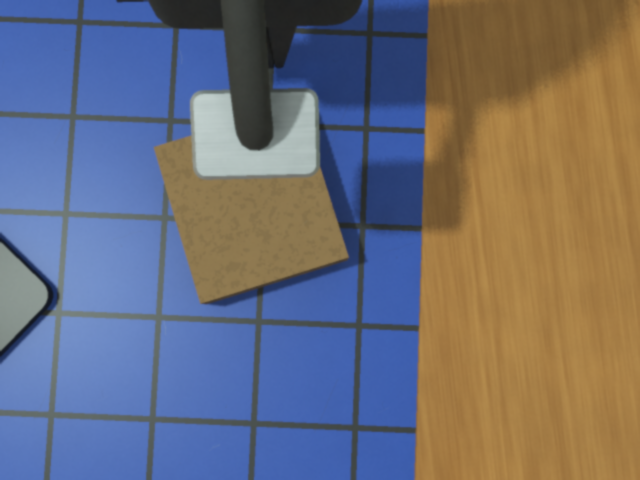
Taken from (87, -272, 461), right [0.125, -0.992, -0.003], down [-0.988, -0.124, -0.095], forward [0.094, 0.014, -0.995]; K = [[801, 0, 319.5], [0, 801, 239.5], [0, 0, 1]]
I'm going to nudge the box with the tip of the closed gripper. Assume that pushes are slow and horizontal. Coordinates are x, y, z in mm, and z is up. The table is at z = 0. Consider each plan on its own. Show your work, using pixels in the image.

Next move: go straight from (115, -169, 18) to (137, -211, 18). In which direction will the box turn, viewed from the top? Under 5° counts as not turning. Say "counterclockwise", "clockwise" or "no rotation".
Center of mass: (252, 204)
Path: (144, 242) to (225, 213)
The line of the push goes through the center of mass.
That leaves almost no lever to turn it.
Answer: no rotation

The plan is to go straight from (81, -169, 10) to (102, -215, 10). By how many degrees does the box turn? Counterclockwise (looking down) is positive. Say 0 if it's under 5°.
Center of mass: (252, 204)
Path: (139, 303) to (225, 276)
Looking along the push, its line passes 34 mm right of the center of mass.
Pushing on the right turns it counterclockwise.
Answer: 14
